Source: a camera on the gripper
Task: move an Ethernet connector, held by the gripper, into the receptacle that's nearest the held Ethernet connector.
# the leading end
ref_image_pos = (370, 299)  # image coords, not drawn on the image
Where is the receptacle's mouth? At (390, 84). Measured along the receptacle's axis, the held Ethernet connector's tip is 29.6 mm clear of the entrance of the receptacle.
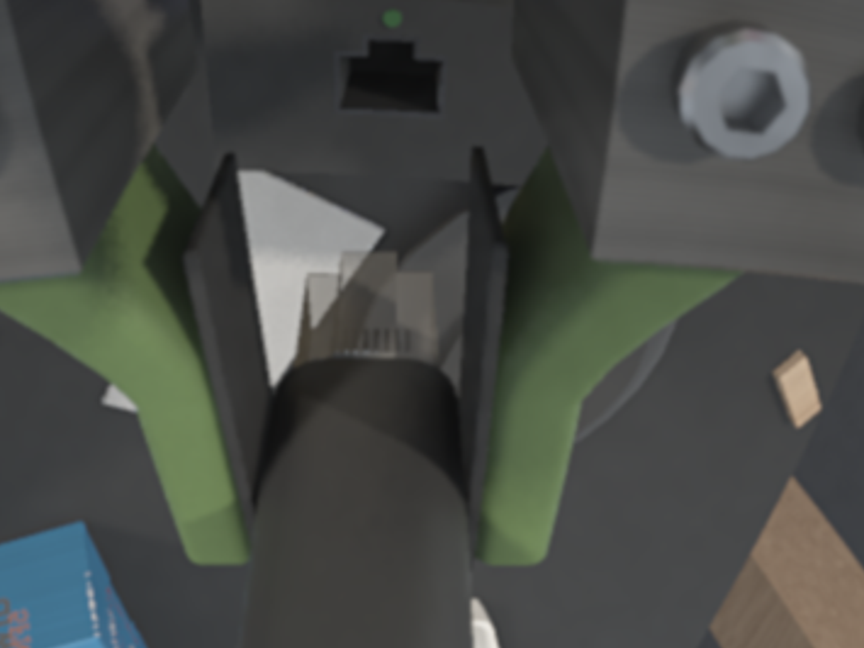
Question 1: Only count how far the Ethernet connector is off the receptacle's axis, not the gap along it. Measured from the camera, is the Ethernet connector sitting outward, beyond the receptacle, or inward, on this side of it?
Outward
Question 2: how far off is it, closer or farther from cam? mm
farther, 11.2 mm
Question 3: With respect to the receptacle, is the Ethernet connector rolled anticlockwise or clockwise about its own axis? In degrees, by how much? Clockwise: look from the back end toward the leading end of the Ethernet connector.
3° anticlockwise
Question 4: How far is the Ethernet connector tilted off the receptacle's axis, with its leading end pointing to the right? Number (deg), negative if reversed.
-2
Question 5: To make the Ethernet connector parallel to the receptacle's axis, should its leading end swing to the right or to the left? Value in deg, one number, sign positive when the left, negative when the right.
-2
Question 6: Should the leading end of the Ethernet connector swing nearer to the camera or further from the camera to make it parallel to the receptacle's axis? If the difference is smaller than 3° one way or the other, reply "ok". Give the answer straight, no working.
ok
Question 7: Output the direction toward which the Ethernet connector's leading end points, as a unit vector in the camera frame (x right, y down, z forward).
[0.04, -0.77, 0.64]
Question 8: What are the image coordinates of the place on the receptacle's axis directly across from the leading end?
(377, 195)
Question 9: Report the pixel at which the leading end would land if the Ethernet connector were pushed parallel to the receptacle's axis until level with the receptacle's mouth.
(384, 166)
